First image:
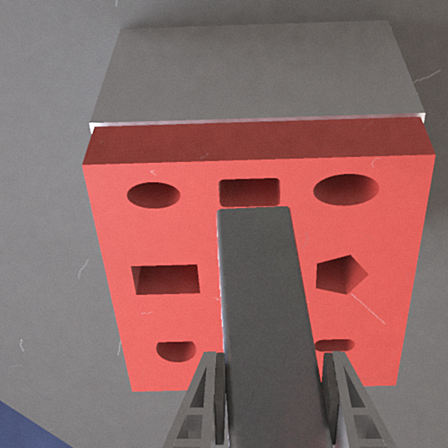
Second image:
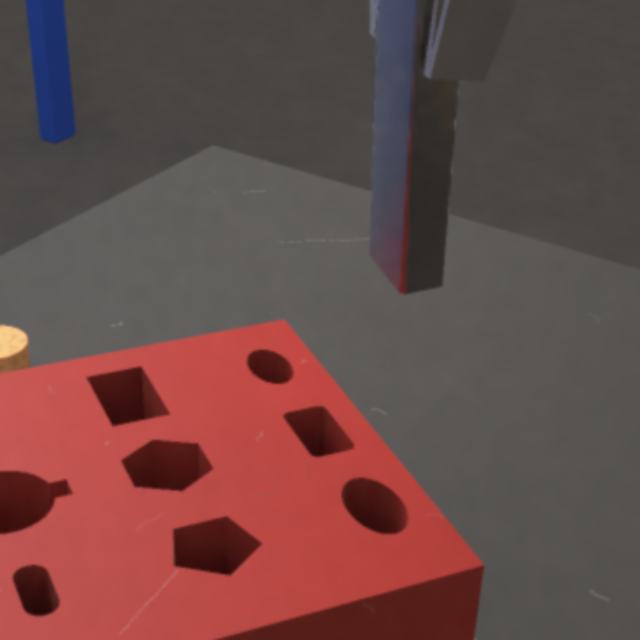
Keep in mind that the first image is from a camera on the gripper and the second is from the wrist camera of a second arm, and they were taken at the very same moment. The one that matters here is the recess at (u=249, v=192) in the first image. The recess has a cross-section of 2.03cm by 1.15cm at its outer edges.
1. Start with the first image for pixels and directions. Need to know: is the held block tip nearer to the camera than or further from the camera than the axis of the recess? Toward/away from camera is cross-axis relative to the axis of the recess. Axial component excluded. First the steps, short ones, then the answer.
The first image: tip at (253, 222), recess at (249, 192)
The second image: tip at (405, 268), recess at (318, 430)
Let g be the gap along the axis, d the offset away from the first image's camera, and s the offset to the right in the first image
s ≈ 0.9 mm
In the first image it looks 7.9 mm out along the axis: 0.59 g + 0.81 d = 7.9
In the second image it looks 37.6 mm out along the axis: 0.82 g - 0.23 d - 0.52 s = 37.6
Solving: g = 40.8 mm, d = -20.0 mm
=> nearer
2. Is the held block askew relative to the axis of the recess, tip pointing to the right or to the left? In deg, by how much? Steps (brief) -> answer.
Tip at (253, 222)
50 mm back along its center line: (271, 377)
If it were straight, that would be at (256, 371)
The difference has a component of 14.9 px to the right
At about 4.72 px/mm, that's 14.9 / 4.72 = 3.2 mm
Its tail end leans asin(3.2 / 50) = 4° that way, so its tip points to the left
=> left, 4 degrees
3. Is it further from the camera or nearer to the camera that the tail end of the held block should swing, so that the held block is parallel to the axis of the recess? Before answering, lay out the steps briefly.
Tip at (253, 222)
50 mm back along its center line: (271, 377)
If it were straight, that would be at (256, 371)
The difference has a component of 7.4 px further from the camera
At about 3.01 px/mm, that's 7.4 / 3.01 = 2.5 mm
Its tail end leans asin(2.5 / 50) = 3° that way, so its tip points nearer to the camera
=> nearer
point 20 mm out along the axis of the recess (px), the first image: (250, 231)
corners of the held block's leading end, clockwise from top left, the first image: (216, 208), (290, 205), (288, 235), (217, 239)
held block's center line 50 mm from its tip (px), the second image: (417, 55)
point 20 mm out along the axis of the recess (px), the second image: (320, 360)
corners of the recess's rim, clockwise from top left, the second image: (280, 413), (323, 404), (357, 448), (313, 458)
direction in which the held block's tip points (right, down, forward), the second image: [-0.01, 0.75, 0.66]
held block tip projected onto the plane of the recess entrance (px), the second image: (394, 416)
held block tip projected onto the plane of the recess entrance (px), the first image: (251, 140)
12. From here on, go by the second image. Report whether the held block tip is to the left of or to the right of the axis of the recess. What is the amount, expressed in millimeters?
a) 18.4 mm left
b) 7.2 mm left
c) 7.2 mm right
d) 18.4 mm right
d
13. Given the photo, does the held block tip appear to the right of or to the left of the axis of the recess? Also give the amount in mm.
right, 18.4 mm
